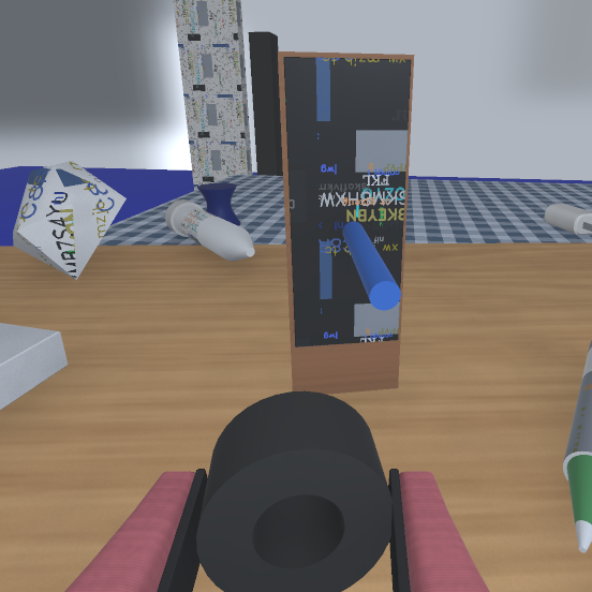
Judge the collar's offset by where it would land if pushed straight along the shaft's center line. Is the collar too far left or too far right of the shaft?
left

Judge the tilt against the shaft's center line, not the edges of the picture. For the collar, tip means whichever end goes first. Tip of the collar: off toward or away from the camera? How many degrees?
Away, 3°

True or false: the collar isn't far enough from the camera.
False

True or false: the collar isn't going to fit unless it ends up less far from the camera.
True

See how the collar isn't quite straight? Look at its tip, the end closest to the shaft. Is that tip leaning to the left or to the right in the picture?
Left
